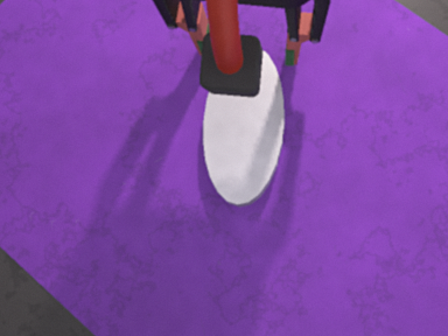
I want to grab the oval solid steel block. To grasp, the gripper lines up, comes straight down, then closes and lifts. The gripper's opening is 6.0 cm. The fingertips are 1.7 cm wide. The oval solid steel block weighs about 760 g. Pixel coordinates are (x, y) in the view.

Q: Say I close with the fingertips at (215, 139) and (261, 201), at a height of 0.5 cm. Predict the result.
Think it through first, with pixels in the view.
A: Way in: a finger hits the oval solid steel block at (218, 121).
Answer: A finger hits the oval solid steel block on the way in.
